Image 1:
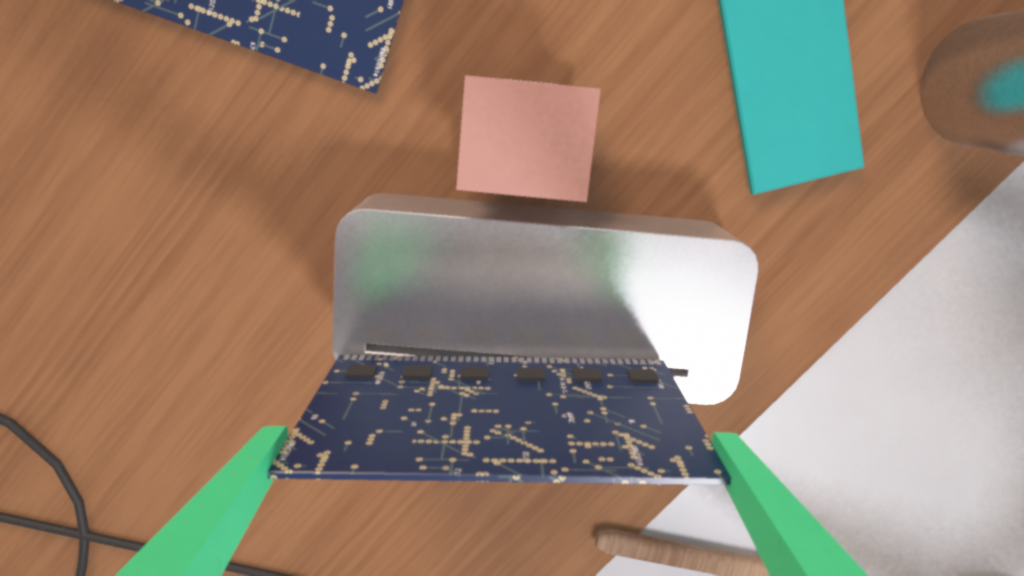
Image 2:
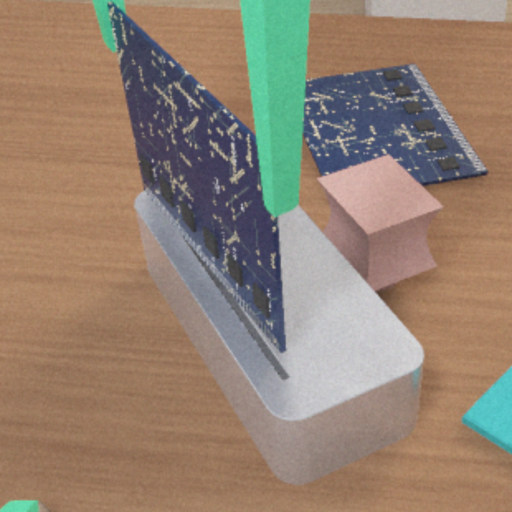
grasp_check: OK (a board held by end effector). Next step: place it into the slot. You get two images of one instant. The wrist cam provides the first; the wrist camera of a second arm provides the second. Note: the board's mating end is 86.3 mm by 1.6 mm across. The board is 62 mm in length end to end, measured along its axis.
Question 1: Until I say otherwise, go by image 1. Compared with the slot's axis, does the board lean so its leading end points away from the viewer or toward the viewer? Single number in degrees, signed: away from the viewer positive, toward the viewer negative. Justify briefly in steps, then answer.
If it were straight, the board would be seen about 21° from end-on
It's seen about 21° from end-on
Its back end leans 21 - 21 = 0°
=> 0
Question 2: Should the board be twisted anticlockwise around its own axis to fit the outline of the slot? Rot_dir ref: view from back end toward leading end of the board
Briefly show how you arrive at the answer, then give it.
Across its leading end, its midline runs from [347, 357] to [655, 361]
Matched to the slot, that would run from [347, 347] to [654, 371]
So it's rolled about 4° anticlockwise
=> no
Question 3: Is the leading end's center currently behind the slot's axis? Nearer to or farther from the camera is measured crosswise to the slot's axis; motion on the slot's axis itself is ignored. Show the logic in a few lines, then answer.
Image 1: leading end at [502, 359], slot at [527, 360]
Image 2: leading end at [208, 263], slot at [217, 280]
Let g be the gap along the axis, d the offset away from image 1's camera, and s the offset to the right in image 1
s ≈ -6.9 mm
In image 1 it looks -0.8 mm out along the axis: 0.36 g + 0.93 d + 0.04 s = -0.8
In image 2 it looks 5.3 mm out along the axis: 0.75 g - 0.29 d - 0.6 s = 5.3
Solving: g = 1.2 mm, d = -1.0 mm
=> no
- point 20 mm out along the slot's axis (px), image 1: [530, 390]
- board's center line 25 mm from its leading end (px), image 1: [501, 397]
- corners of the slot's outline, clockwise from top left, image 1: [371, 344], [683, 369], [682, 376], [371, 352]
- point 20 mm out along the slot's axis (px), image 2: [210, 226]
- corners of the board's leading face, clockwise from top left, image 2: [146, 194], [151, 192], [282, 346], [277, 349]
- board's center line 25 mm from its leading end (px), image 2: [198, 194]
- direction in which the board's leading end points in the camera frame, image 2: [0.01, 0.69, 0.72]
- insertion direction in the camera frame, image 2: [0.01, 0.69, 0.72]
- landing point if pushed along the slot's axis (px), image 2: [208, 266]
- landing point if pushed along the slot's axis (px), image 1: [502, 357]
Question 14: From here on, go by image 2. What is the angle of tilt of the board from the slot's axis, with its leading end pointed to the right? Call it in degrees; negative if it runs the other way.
0
